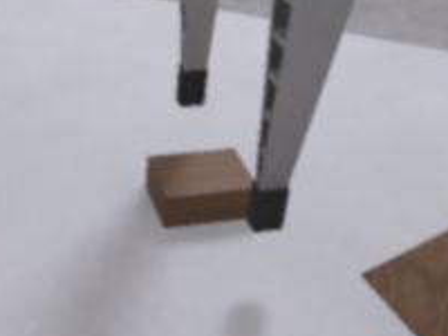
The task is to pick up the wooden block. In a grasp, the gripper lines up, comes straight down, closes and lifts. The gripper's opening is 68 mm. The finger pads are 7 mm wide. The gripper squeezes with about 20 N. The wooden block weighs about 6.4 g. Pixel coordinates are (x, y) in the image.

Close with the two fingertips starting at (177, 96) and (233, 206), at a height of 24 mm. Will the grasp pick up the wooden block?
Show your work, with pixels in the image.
Way in: clear.
Between the pads: nothing. They close 10 mm short of it.
Answer: No
